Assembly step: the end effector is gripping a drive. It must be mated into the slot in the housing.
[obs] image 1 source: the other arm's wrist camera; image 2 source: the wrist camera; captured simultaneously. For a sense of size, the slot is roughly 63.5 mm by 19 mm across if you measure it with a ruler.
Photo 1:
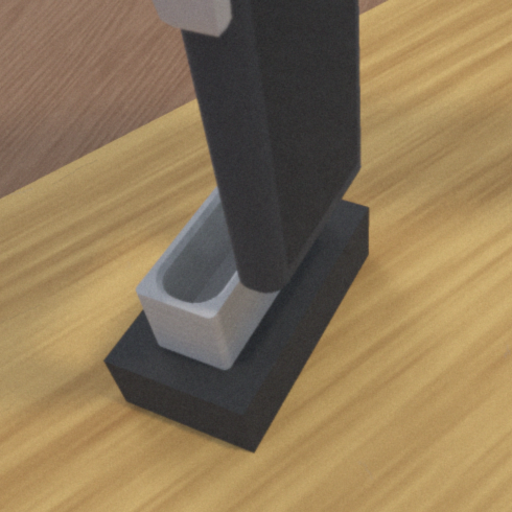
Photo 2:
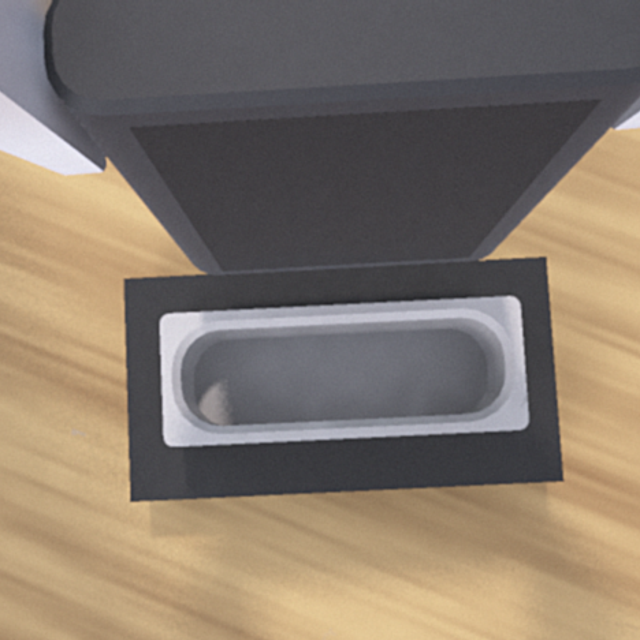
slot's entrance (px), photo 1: (233, 222)
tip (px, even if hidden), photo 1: (303, 219)
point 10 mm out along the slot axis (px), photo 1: (228, 196)
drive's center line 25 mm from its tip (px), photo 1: (295, 145)
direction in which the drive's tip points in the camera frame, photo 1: [0.03, 0.56, 0.83]
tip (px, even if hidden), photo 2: (342, 232)
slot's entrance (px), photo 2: (342, 371)
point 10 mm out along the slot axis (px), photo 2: (343, 367)
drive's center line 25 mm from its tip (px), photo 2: (345, 203)
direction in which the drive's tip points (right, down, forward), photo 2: [0.03, 0.10, 0.99]
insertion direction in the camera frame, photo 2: [0.03, 0.11, 0.99]
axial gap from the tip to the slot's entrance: 11.2 mm
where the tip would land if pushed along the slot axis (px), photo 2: (341, 243)
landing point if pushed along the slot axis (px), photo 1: (306, 248)
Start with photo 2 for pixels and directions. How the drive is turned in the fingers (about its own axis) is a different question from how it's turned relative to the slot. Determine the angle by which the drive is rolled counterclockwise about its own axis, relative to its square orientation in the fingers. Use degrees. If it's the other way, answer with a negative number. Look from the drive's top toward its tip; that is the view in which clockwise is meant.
-1
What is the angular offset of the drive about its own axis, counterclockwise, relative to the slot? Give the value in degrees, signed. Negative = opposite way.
0
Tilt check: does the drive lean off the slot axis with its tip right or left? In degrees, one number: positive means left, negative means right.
0
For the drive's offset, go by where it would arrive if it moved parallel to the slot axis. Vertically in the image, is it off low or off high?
High
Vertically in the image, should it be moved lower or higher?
Lower
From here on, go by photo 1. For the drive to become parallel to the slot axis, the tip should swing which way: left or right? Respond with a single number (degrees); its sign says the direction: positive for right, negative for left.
0
